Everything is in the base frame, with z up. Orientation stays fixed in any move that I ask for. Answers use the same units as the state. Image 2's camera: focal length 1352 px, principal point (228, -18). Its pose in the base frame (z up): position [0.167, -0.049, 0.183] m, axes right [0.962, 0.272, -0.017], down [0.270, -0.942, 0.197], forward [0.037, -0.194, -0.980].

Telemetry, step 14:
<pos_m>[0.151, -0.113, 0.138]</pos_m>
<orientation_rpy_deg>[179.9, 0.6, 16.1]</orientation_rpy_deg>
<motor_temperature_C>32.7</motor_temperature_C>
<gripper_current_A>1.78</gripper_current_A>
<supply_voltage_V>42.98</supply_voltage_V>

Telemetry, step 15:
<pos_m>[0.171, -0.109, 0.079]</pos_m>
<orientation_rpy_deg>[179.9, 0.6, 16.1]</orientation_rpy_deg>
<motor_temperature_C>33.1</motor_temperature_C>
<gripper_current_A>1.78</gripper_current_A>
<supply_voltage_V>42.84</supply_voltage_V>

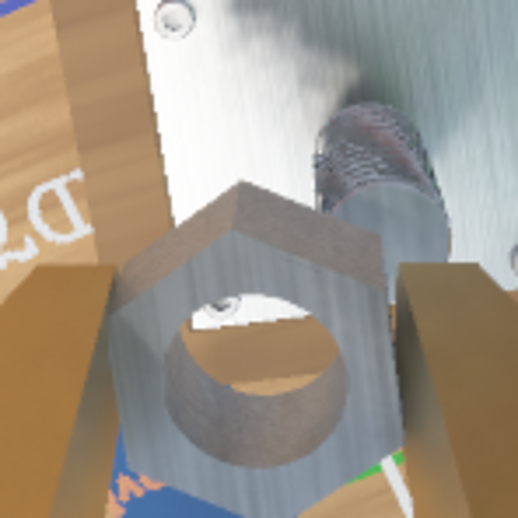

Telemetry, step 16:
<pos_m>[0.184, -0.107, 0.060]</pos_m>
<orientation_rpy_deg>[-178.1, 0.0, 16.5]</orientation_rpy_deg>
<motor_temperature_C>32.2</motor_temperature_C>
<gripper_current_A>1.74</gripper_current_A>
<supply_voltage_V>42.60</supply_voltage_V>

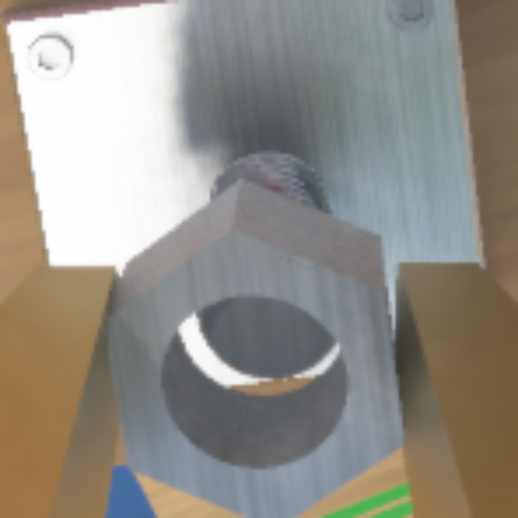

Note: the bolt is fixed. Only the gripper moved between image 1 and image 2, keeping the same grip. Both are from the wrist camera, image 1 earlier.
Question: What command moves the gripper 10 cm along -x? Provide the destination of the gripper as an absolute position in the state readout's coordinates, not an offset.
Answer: [0.084, -0.107, 0.060]
